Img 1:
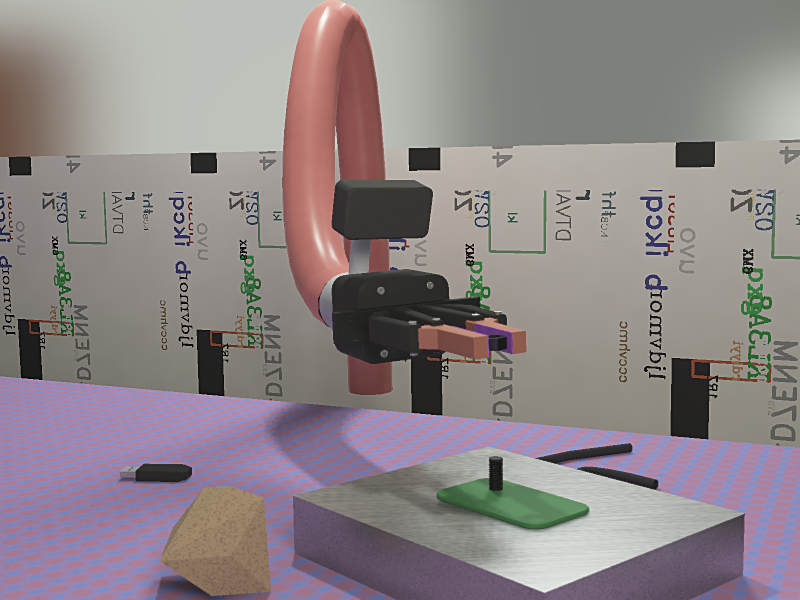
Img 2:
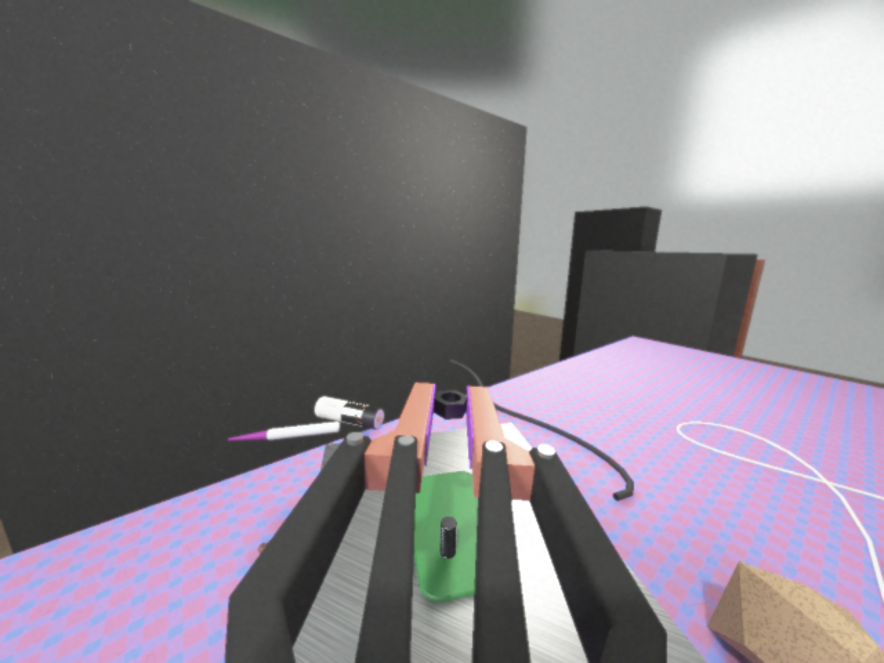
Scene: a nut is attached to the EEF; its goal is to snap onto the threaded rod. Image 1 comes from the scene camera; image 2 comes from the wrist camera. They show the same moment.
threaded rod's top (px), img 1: [495, 457]
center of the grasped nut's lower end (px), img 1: [493, 348]
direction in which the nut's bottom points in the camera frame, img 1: [0.05, 0.99, 0.14]
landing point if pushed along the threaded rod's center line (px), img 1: [493, 456]
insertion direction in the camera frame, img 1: [0.01, 0.99, 0.12]
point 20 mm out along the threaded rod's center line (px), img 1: [495, 421]
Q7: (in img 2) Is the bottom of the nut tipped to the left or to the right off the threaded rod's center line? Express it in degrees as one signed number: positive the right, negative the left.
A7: -2
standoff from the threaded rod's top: 59.2 mm
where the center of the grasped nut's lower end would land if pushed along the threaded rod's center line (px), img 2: [447, 528]
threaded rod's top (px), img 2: [448, 522]
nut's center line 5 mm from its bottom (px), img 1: [493, 339]
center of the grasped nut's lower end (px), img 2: [449, 411]
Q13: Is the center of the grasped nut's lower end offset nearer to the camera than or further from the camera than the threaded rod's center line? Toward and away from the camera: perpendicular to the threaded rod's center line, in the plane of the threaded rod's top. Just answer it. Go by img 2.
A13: nearer
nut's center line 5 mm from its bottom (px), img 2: [450, 401]
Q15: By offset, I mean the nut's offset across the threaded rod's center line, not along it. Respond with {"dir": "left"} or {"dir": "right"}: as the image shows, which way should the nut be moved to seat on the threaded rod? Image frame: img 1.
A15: {"dir": "right"}
